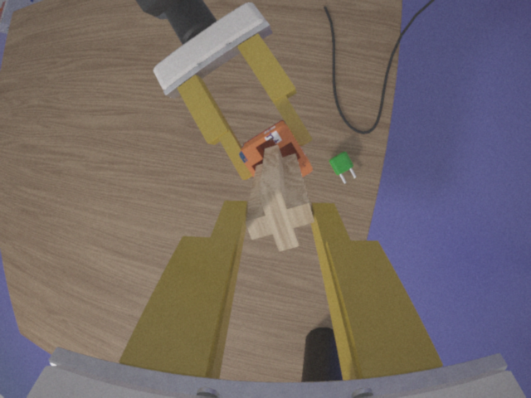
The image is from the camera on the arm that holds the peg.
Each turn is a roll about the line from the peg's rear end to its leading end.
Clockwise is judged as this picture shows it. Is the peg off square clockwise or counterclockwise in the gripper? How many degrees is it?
counterclockwise, 19 deg

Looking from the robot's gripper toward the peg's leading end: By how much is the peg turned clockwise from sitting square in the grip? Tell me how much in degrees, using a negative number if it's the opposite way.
-19
